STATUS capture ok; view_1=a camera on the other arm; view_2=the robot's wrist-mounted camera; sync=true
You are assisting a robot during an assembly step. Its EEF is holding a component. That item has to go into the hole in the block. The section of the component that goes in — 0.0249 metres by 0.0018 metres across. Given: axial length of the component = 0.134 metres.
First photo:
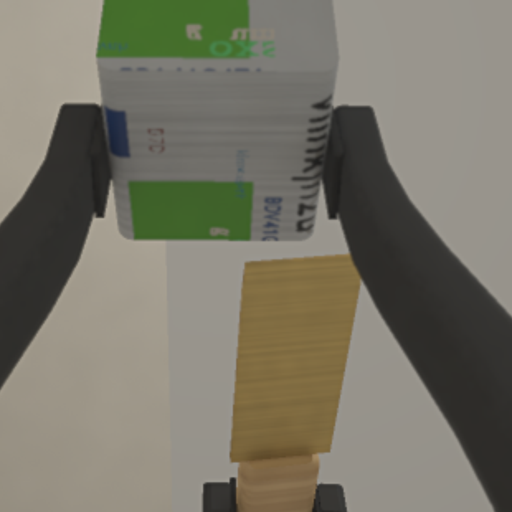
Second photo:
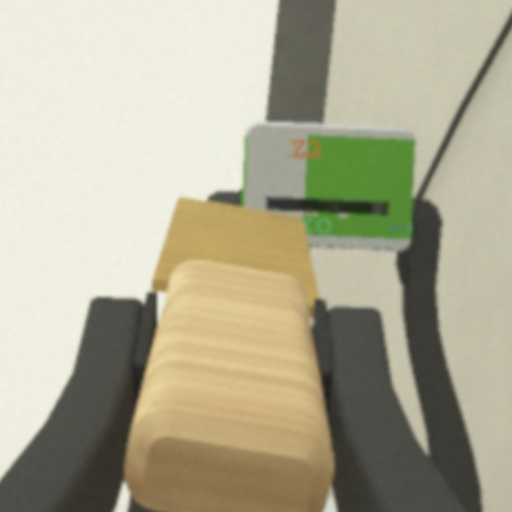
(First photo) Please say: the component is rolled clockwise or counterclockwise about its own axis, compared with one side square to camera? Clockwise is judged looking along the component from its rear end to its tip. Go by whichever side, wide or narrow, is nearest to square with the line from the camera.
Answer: clockwise

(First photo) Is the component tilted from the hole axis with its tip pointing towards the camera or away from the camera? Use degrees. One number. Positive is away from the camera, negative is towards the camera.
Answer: 11

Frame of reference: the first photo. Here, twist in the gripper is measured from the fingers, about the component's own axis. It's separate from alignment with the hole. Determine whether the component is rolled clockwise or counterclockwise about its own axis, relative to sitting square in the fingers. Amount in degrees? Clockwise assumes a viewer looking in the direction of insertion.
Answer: 8 degrees clockwise

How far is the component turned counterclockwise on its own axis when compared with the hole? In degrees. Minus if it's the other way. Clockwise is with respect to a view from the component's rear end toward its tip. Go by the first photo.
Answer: -8
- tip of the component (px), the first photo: [304, 258]
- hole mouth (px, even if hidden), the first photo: [216, 202]
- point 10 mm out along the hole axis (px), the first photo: [215, 232]
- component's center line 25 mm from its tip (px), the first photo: [294, 338]
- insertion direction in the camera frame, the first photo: [0.02, -0.68, -0.73]
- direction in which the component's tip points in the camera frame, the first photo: [0.04, -0.81, -0.59]
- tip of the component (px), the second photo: [239, 208]
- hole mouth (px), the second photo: [327, 206]
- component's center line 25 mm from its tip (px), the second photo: [238, 235]
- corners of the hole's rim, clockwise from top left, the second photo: [266, 196], [389, 201], [388, 215], [265, 210]
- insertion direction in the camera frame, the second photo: [0.02, -0.04, 1.00]
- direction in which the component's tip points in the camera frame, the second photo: [0.00, -0.23, 0.97]
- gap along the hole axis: 17 mm
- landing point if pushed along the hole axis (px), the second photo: [241, 209]
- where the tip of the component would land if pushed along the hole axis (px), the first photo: [311, 209]

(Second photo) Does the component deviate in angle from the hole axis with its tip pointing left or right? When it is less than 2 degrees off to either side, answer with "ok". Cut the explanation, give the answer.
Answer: ok
